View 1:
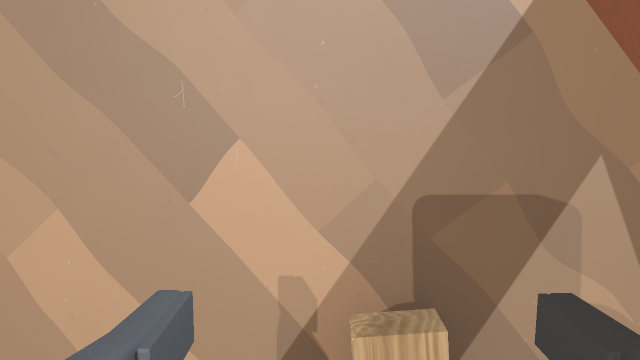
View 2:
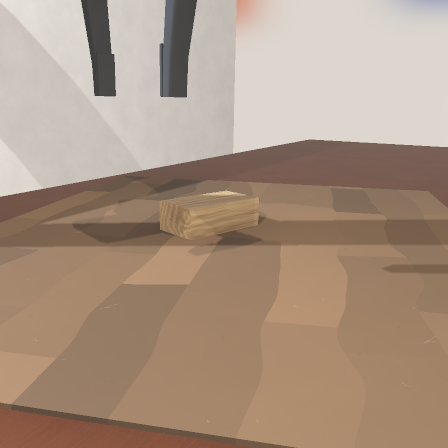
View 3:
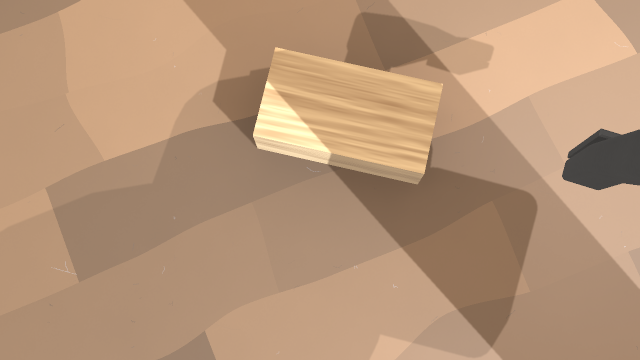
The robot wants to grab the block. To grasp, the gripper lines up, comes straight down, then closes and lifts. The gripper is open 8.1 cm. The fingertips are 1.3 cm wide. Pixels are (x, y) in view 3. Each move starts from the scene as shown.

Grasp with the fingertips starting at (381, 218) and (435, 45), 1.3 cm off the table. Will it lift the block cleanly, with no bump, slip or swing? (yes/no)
yes

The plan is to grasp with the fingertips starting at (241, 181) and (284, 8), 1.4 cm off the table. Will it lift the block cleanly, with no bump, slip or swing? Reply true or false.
true

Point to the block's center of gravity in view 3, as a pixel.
(347, 117)
